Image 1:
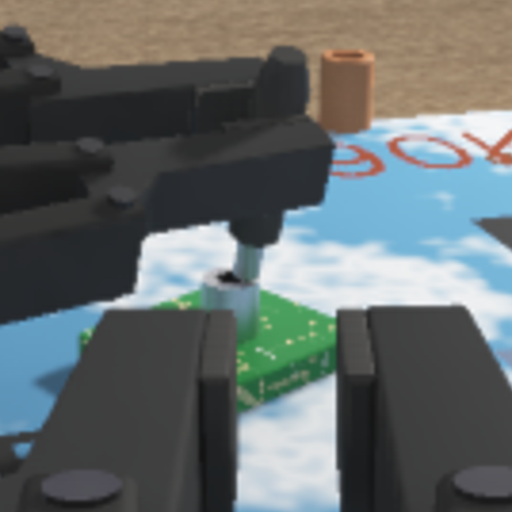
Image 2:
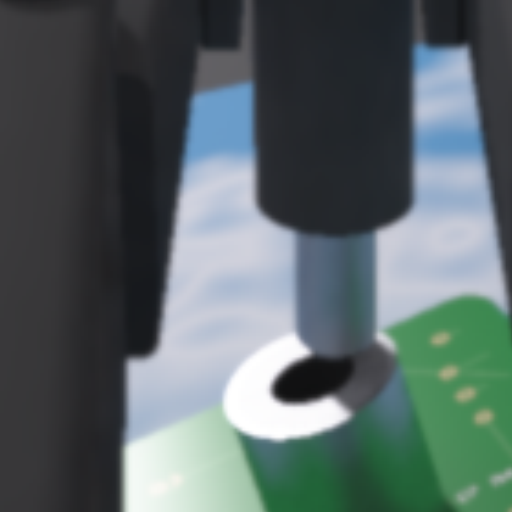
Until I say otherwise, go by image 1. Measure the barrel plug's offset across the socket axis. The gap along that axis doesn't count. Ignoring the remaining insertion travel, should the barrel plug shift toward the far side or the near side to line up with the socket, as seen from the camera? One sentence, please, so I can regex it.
It should shift toward the far side.
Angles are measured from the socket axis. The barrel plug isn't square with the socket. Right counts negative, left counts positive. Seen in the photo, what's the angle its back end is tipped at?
-7.7°
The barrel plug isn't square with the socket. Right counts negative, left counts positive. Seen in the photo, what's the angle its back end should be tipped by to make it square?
7.7°
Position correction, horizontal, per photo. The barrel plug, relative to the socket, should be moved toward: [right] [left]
Left
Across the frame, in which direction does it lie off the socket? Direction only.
right
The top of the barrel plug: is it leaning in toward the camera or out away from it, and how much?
In toward the camera, 14.3 degrees
